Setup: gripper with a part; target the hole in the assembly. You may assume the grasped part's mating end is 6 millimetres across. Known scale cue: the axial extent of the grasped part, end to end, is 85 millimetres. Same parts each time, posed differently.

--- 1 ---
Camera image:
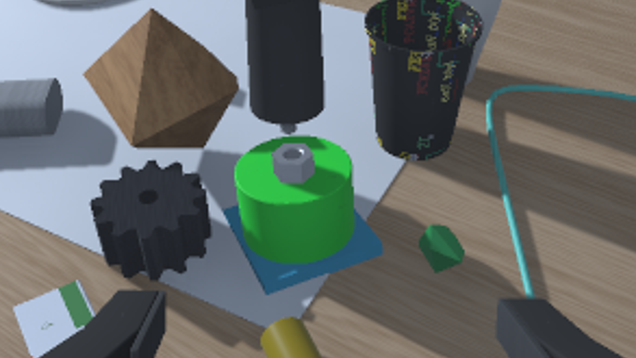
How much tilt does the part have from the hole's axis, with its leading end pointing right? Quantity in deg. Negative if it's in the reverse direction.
-2

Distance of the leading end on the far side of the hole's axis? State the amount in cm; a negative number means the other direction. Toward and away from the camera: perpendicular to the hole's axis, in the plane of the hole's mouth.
-0.21
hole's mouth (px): [292, 153]

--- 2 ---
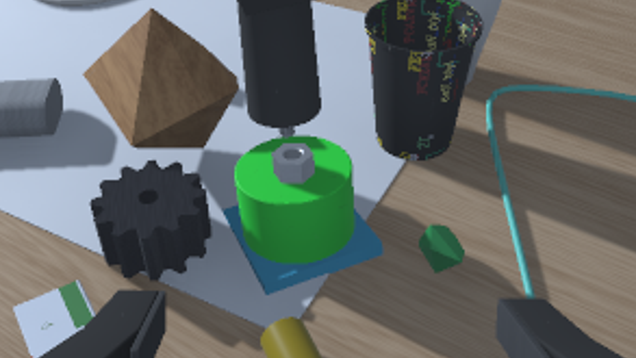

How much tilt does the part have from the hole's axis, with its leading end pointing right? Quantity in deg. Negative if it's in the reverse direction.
0

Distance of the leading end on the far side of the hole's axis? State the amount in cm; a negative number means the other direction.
0.04
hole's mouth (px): [292, 153]

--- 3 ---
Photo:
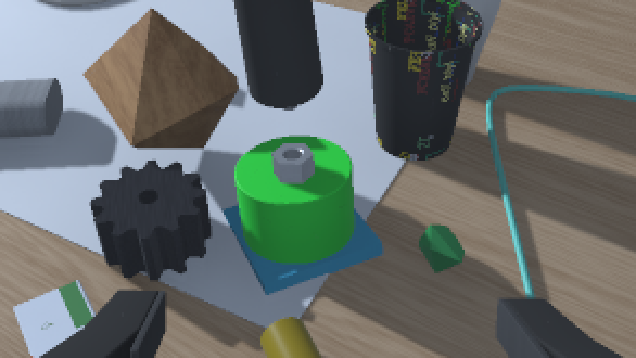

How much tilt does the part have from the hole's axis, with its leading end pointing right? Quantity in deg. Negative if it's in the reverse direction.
3

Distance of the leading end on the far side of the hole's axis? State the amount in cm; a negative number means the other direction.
0.18
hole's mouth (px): [292, 153]

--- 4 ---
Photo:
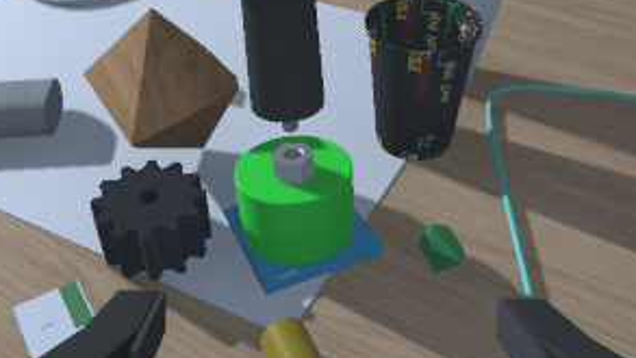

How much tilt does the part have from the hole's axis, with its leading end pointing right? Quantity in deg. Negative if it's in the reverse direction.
0

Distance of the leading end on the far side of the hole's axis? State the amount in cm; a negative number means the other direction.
0.00
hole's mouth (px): [292, 153]

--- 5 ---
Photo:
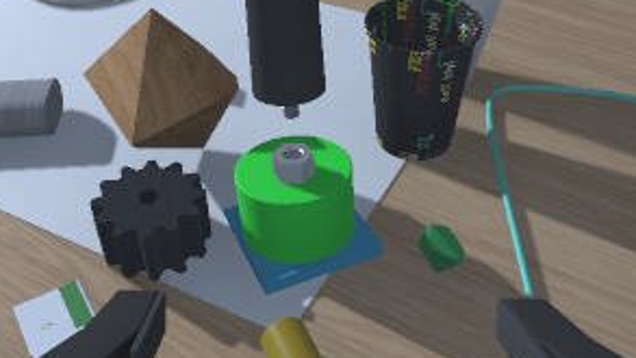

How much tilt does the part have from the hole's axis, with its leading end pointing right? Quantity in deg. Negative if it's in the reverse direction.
0

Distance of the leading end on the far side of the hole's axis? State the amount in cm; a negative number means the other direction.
0.38
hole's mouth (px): [292, 153]

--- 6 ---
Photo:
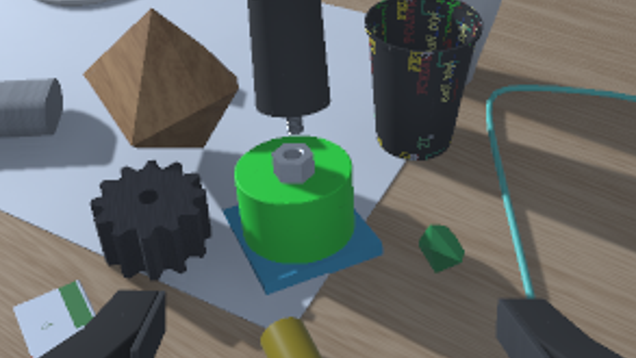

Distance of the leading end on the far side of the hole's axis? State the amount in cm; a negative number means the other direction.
-0.43
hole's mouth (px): [292, 153]

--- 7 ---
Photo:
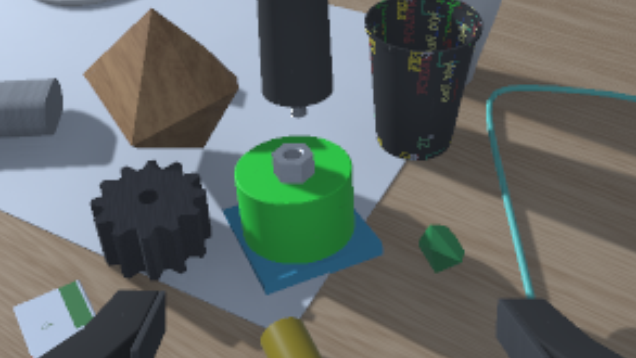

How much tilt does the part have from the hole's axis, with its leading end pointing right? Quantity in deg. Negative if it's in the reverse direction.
-1

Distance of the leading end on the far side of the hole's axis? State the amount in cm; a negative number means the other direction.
1.13
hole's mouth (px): [292, 153]

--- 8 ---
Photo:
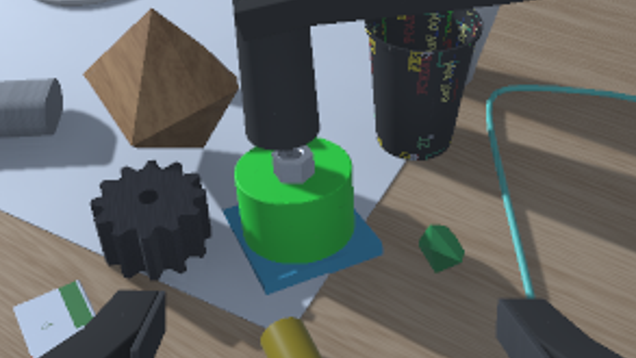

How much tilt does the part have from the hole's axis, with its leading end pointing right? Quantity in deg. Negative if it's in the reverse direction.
0

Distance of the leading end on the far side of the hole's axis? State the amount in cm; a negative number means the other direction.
-0.57
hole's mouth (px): [292, 153]
